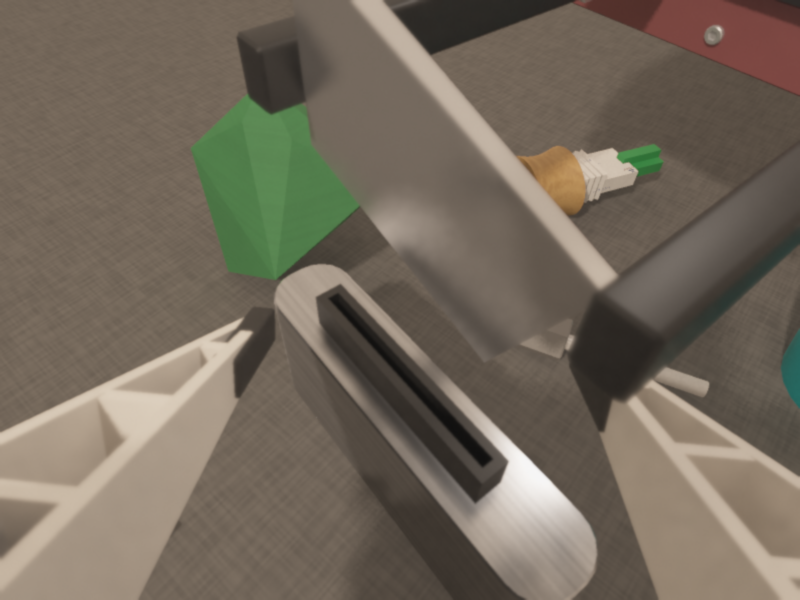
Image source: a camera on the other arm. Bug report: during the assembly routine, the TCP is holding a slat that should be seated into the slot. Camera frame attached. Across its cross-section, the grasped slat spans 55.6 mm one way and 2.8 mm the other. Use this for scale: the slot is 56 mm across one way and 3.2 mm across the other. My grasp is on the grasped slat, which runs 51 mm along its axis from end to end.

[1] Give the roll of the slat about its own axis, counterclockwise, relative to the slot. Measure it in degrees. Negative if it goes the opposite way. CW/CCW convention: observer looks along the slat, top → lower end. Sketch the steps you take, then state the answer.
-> Across its lower end, its midline runs from (316, 141) to (489, 358)
Matched to the slot, that would run from (319, 139) to (487, 360)
So it's rolled about 1° counterclockwise
=> +1

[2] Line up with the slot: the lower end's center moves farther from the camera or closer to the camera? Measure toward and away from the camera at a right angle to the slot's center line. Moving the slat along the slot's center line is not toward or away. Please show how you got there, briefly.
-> Lower end at (400, 245), slot at (401, 369)
Gap along the axis ≈ 29.3 mm
Pushed straight in, it lands at (397, 335)
Its miss has a component of 33.9 px farther from the camera
Scale that way ≈ 3.54 px/mm
Offset = 33.9 / 3.54 = 9.6 mm
=> Closer

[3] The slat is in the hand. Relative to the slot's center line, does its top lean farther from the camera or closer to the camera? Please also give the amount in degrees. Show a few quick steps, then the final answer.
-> If it were straight, the slat would be seen about 46° from end-on
It's seen about 20° from end-on
Its top leans 46 - 20 = 26° closer to the camera, so its lower end points farther from the camera
=> Closer, 26°

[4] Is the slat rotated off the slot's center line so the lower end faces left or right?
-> Left

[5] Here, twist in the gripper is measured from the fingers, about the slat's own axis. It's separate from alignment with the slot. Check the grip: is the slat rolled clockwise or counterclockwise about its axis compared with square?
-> Clockwise

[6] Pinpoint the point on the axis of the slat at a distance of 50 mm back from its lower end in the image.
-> (441, 93)

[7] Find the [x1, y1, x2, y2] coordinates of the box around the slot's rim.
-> [327, 292, 494, 468]

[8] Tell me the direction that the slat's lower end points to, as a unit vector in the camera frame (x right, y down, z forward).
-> [-0.09, 0.24, 0.97]

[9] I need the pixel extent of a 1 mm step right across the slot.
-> 4.4

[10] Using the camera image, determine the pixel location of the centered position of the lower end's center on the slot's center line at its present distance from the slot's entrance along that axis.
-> (405, 281)
